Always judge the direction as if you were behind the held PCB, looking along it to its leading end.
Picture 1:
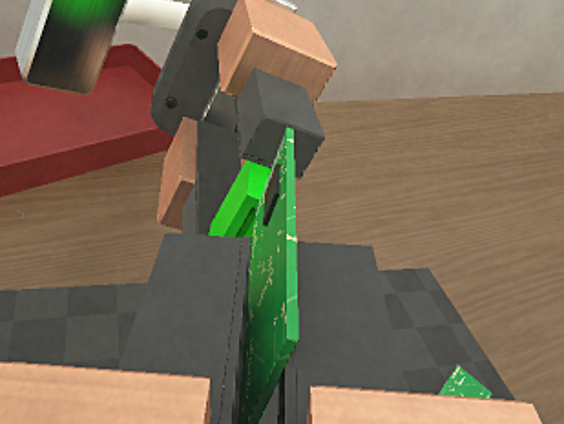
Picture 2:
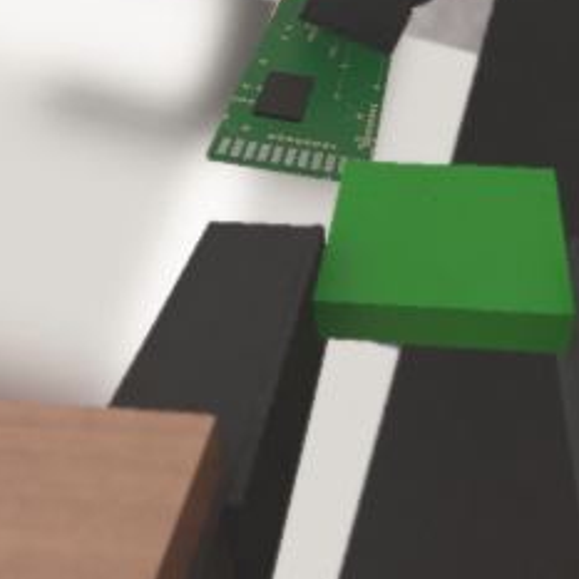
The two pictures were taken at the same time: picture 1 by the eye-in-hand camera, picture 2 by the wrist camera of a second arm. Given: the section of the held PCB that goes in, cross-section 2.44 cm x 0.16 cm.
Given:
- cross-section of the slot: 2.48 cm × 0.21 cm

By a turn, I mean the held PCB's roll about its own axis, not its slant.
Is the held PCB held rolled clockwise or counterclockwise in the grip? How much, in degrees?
clockwise, 15°
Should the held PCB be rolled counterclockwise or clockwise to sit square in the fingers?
counterclockwise
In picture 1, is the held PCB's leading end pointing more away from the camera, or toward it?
away
